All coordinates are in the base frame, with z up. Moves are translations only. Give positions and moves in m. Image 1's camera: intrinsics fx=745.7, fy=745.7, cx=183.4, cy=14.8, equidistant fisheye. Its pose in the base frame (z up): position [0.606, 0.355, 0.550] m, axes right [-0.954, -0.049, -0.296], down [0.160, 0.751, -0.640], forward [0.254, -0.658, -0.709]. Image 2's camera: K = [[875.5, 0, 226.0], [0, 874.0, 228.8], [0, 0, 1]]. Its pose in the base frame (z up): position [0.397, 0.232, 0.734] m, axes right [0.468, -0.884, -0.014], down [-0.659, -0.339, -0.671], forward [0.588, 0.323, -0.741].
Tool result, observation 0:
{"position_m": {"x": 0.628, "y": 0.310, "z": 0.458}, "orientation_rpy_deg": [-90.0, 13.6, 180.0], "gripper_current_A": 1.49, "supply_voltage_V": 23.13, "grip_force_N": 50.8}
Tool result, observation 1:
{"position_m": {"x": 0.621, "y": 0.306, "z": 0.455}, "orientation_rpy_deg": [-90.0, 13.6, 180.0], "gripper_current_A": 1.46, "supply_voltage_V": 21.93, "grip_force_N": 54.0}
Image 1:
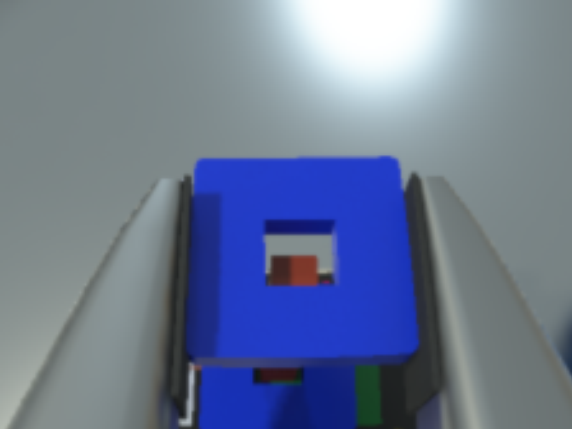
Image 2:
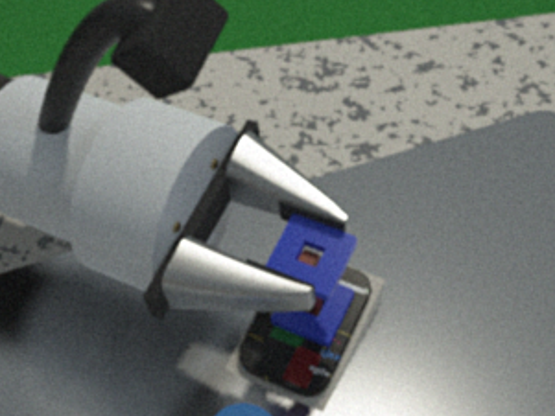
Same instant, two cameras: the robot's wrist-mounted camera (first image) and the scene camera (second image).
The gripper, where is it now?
{"x": 0.621, "y": 0.306, "z": 0.455}

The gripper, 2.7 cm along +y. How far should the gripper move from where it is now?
{"x": 0.000, "y": 0.027, "z": 0.000}

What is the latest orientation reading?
[-90.0, 13.6, 180.0]
